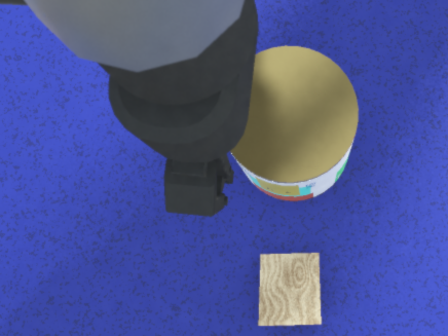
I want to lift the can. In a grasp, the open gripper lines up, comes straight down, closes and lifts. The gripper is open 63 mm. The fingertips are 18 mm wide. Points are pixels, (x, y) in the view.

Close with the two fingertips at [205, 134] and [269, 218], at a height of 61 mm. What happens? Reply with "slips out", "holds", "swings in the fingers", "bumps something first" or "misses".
slips out
